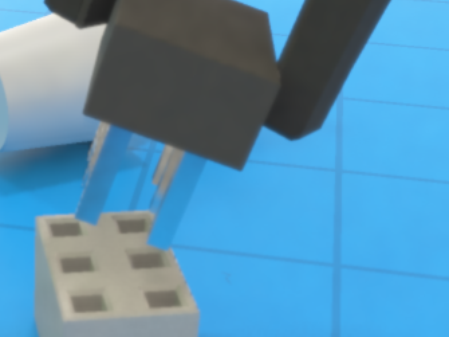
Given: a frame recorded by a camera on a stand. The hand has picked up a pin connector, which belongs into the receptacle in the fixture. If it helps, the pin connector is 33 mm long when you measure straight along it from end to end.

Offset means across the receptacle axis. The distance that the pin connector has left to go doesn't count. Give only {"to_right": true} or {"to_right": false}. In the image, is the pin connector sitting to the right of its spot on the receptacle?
{"to_right": true}
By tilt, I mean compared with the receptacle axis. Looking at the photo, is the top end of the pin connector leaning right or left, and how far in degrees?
Right, 17°
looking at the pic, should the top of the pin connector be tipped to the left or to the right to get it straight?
left
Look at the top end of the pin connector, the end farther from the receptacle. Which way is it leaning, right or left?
Right
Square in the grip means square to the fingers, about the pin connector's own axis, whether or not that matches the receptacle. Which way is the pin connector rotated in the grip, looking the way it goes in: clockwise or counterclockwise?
counterclockwise
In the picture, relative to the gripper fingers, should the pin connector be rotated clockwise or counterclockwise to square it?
It should be rotated clockwise.
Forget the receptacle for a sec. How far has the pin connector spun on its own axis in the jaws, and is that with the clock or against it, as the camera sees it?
26 degrees against the clock
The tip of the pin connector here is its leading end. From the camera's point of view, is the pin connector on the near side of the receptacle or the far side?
The far side.
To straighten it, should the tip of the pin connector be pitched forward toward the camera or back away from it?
The tip should be pitched back away from the camera.
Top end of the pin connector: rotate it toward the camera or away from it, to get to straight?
Toward
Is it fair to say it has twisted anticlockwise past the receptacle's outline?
No
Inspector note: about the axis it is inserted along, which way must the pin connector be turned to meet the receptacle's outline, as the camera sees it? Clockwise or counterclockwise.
counterclockwise
